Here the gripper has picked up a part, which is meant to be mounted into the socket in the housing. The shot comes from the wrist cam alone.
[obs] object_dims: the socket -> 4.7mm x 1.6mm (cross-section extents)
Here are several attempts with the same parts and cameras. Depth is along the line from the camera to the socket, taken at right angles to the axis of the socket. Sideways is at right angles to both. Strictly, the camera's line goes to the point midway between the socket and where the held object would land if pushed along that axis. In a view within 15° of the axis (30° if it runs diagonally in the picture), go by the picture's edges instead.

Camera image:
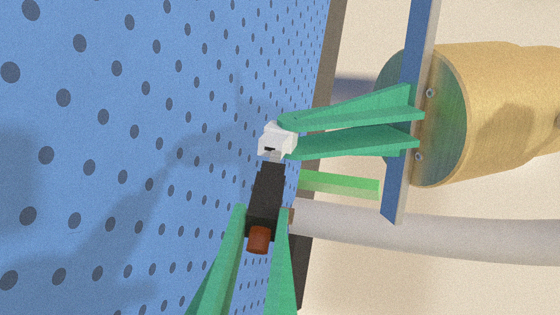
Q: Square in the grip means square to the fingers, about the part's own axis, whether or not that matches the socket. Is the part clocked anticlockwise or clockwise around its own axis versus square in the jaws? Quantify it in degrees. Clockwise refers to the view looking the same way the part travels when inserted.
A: 3° clockwise
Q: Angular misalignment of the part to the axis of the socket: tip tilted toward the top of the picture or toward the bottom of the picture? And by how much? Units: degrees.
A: 14° up
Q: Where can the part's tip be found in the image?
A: (276, 151)
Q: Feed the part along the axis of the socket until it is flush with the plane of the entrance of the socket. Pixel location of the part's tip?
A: (276, 150)

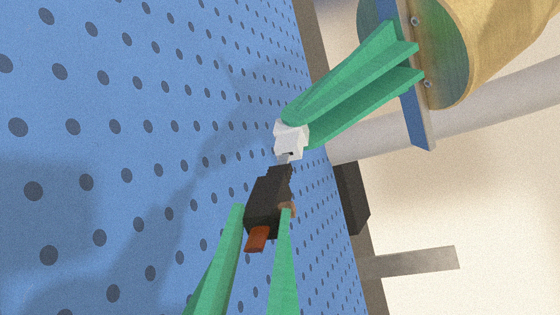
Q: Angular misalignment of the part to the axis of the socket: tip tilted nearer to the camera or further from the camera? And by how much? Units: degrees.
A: 2° further
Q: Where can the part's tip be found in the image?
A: (285, 154)
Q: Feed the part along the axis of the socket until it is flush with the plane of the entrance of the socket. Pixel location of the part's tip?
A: (286, 150)

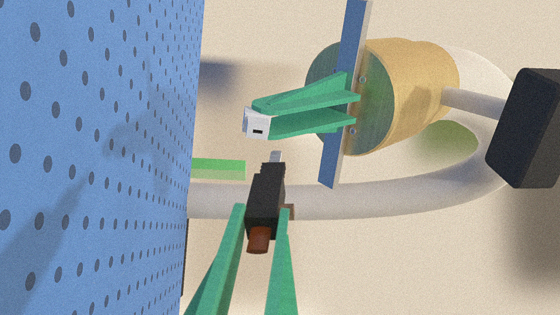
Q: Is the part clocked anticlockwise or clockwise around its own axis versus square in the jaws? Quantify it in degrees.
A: 9° anticlockwise
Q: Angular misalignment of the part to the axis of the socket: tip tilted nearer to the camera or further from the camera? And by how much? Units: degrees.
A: 10° nearer
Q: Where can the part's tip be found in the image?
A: (276, 151)
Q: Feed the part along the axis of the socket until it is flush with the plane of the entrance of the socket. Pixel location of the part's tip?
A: (271, 128)

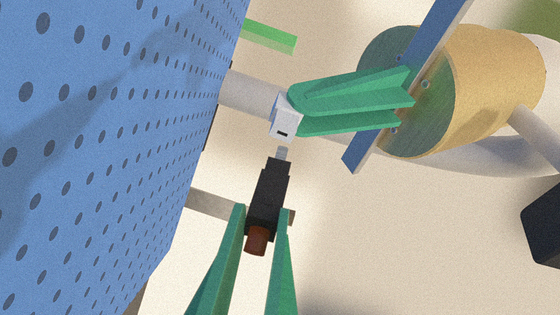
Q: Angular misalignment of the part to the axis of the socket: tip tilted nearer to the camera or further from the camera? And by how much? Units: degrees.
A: 2° further
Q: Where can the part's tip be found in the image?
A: (283, 147)
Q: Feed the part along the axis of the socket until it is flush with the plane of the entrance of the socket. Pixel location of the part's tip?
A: (286, 131)

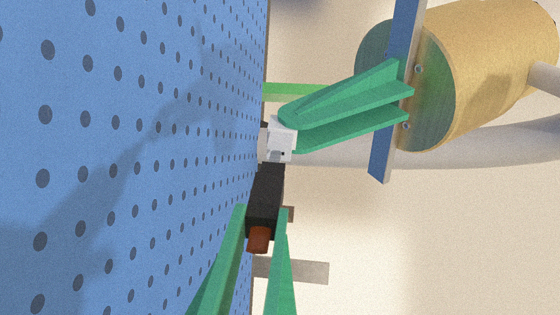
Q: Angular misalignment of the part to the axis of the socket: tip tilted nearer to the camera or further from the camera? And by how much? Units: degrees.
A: 0°
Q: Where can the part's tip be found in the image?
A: (276, 151)
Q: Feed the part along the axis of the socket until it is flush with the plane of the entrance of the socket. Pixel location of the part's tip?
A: (277, 145)

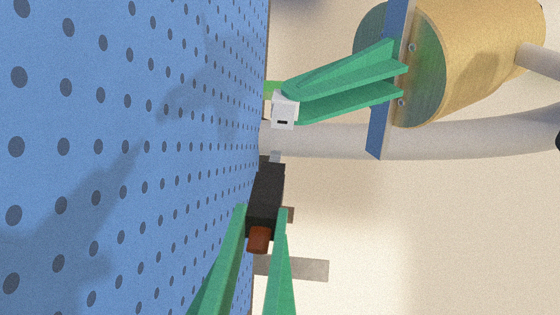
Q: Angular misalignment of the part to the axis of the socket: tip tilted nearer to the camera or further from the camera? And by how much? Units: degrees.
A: 0°
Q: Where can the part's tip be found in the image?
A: (276, 151)
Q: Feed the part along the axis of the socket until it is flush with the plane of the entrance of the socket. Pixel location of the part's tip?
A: (282, 122)

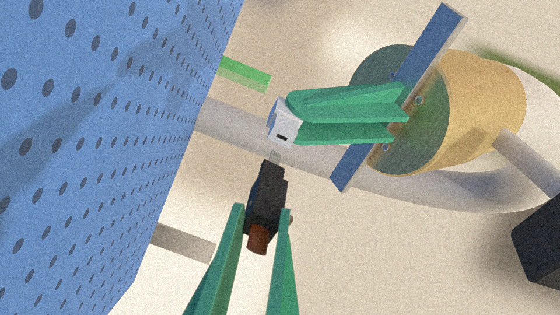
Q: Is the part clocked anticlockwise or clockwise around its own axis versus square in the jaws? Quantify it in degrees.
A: 23° clockwise
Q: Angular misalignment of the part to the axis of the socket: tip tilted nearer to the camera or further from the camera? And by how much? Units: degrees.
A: 1° further
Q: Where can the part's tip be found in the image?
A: (275, 152)
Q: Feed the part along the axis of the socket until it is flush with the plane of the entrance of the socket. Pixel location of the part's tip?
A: (277, 146)

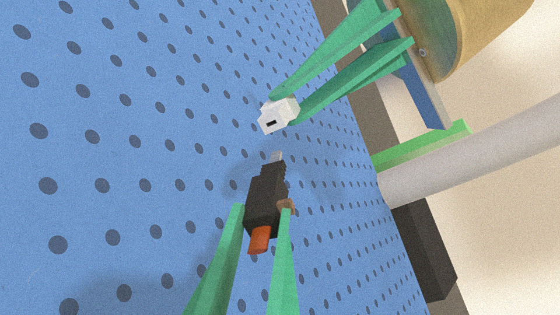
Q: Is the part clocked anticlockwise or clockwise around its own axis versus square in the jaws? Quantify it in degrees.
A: 25° anticlockwise
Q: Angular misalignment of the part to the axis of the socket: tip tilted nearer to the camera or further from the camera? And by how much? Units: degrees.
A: 4° nearer
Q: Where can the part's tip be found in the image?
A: (277, 151)
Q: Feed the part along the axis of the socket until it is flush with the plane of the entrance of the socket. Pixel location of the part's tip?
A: (281, 143)
